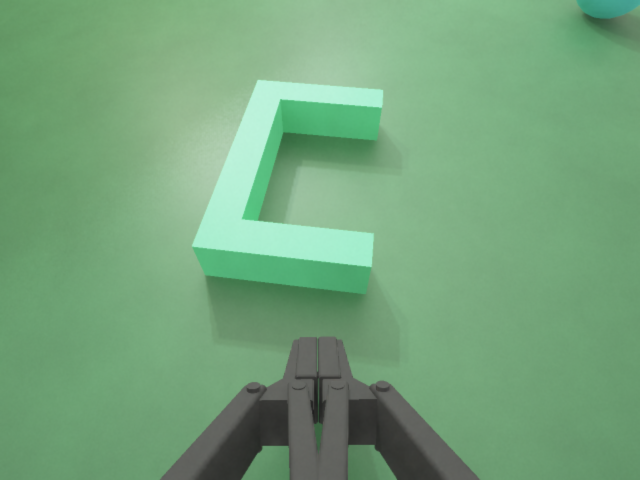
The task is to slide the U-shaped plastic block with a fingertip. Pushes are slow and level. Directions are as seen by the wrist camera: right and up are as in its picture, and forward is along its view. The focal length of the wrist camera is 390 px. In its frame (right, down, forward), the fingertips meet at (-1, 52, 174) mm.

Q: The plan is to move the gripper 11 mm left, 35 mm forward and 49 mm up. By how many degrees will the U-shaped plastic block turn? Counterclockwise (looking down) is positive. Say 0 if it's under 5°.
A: 0

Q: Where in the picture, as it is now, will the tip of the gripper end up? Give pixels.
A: (298, 245)

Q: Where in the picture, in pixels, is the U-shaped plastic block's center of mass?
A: (284, 170)

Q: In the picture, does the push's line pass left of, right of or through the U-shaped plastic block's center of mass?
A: Through it

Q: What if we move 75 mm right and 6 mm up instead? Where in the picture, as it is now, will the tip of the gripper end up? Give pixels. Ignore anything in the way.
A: (486, 342)
